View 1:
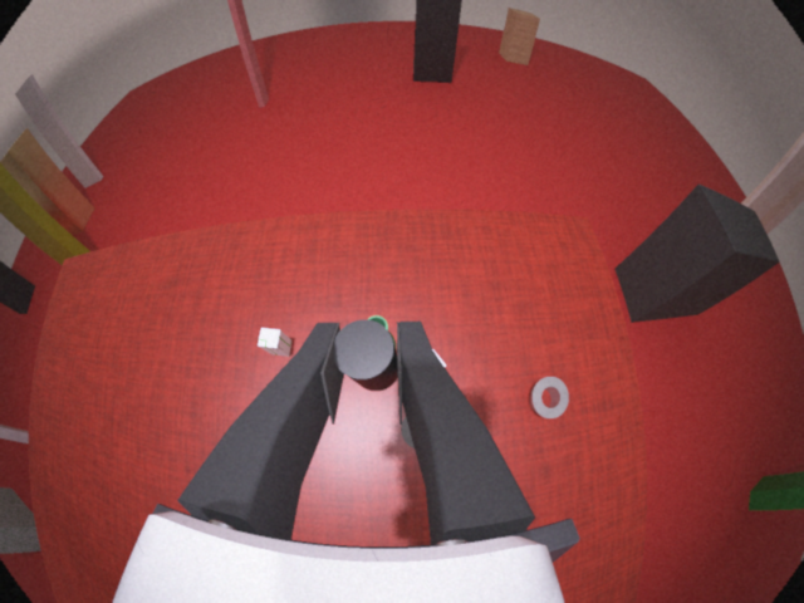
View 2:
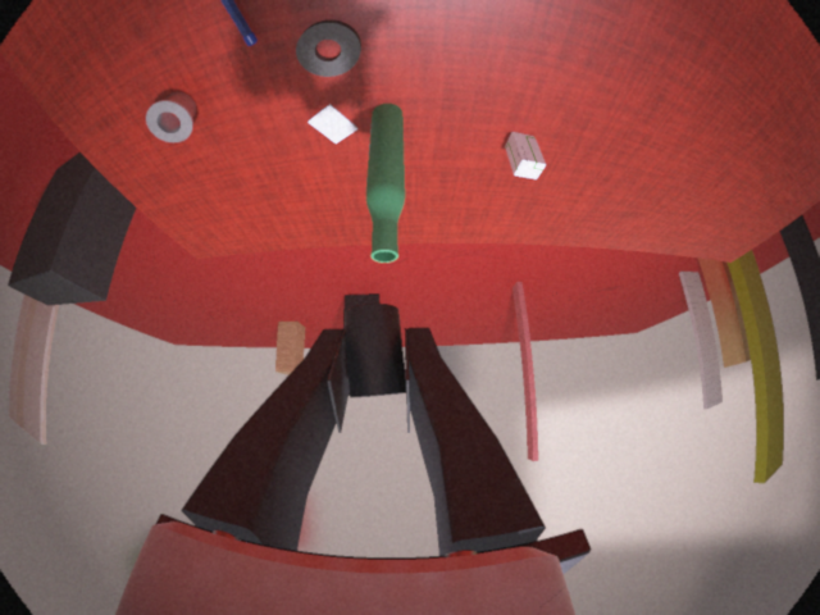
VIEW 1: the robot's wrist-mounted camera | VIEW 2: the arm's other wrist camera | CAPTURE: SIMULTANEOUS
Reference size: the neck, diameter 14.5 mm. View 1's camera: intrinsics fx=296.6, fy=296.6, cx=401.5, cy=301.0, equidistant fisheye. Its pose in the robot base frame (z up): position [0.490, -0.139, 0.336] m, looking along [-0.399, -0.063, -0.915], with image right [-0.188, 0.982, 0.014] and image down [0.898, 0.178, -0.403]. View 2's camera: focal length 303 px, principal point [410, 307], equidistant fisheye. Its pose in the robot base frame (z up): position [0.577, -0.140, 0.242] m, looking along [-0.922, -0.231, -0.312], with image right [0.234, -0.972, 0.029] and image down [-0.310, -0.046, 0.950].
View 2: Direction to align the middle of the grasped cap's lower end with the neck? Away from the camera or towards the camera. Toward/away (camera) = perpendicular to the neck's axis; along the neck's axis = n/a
away

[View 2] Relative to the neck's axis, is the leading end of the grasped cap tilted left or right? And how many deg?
left, 5 degrees

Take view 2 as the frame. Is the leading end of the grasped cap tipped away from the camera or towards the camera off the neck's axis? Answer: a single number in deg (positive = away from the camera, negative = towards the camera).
-1

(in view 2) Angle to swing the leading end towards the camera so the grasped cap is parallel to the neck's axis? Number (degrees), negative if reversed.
-1

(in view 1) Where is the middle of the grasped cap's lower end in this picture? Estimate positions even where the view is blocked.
[376, 368]

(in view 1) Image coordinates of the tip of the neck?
[376, 326]

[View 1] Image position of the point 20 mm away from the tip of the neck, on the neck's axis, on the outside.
[373, 314]

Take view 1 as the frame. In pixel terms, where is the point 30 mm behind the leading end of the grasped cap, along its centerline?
[363, 349]

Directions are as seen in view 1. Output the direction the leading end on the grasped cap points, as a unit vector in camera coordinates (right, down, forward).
[0.07, 0.42, 0.91]

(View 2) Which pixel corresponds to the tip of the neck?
[384, 256]

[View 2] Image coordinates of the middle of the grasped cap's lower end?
[371, 311]

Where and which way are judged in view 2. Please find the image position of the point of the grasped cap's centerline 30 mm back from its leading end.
[378, 391]

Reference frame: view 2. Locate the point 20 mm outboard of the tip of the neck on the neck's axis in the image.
[384, 291]

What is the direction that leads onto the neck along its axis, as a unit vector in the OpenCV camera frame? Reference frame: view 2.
[-0.03, -0.95, 0.31]

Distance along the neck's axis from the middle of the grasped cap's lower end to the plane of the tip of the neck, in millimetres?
41.1 mm

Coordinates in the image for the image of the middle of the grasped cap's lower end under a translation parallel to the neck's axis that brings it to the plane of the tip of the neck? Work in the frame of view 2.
[373, 221]

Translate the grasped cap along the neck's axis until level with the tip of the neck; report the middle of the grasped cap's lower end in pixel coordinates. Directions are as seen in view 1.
[381, 381]
